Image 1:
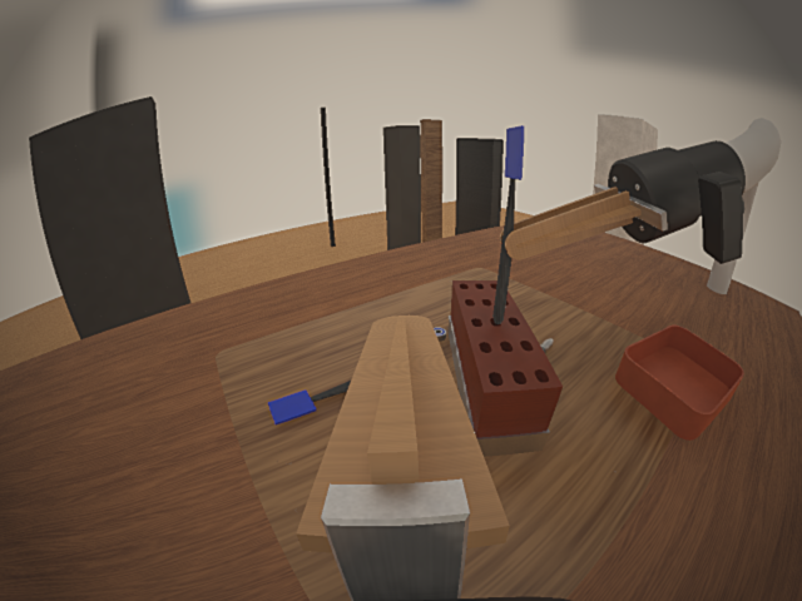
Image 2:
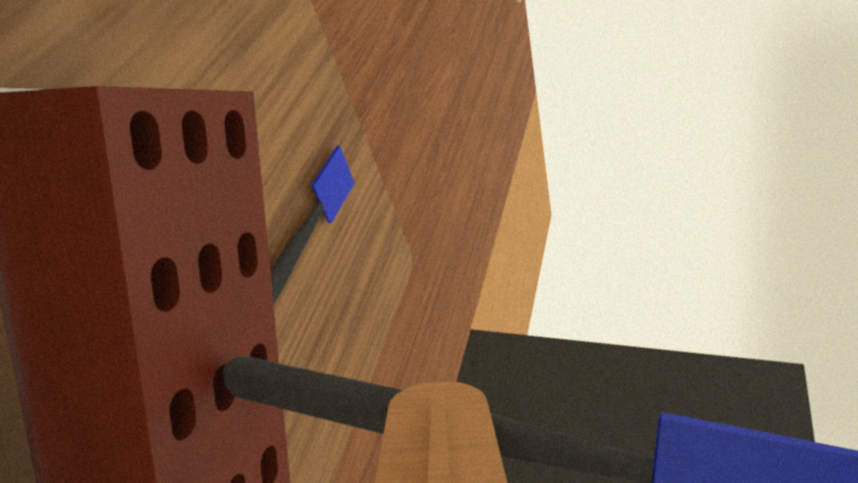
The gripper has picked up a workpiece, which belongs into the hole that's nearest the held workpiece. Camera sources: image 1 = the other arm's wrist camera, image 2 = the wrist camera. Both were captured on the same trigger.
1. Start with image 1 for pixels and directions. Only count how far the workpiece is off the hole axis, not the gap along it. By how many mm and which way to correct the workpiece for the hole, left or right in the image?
1 mm left
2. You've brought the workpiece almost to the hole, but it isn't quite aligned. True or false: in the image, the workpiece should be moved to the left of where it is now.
True
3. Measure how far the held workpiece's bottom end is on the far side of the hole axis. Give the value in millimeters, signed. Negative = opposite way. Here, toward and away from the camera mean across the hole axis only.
-5
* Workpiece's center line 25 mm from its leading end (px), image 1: [501, 295]
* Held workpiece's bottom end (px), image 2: [229, 374]
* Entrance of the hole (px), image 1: [495, 322]
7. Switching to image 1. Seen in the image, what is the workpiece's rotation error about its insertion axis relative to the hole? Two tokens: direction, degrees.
anticlockwise 4
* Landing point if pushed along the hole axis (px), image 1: [497, 324]
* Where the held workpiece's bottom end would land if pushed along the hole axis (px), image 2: [222, 373]
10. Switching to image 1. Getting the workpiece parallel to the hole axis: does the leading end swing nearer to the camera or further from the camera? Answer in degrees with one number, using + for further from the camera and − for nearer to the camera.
3
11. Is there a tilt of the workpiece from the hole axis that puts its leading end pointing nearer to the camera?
Yes
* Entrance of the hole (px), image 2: [224, 387]
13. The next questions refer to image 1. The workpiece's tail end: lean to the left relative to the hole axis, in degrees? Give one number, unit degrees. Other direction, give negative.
-1
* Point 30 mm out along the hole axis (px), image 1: [499, 291]
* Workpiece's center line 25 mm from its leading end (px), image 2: [298, 390]
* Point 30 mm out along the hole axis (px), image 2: [308, 401]
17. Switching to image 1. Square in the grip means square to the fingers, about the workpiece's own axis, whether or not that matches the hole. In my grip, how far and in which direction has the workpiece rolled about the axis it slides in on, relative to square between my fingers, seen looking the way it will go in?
4° counterclockwise
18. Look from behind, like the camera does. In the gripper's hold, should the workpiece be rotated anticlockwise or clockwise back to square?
It should be rotated clockwise by 4 degrees.
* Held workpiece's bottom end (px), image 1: [497, 322]
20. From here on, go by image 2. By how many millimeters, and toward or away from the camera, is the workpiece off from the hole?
3 mm toward the camera.
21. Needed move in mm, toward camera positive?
-3 mm
